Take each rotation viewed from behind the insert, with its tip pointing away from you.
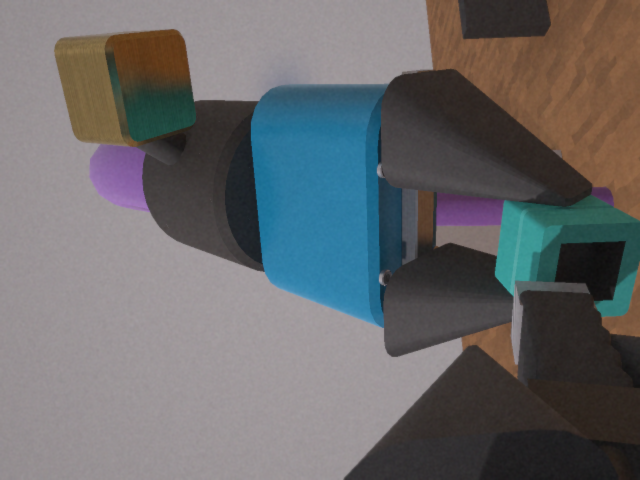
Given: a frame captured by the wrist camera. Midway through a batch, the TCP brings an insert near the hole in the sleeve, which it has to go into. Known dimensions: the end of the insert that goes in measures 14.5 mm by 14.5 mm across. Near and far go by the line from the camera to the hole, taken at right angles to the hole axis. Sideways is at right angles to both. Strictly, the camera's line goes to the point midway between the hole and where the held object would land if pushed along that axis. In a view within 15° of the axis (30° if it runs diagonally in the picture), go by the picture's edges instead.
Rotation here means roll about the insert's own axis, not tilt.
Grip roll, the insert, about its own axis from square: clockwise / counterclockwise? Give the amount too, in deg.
0°

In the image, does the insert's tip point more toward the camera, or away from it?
away
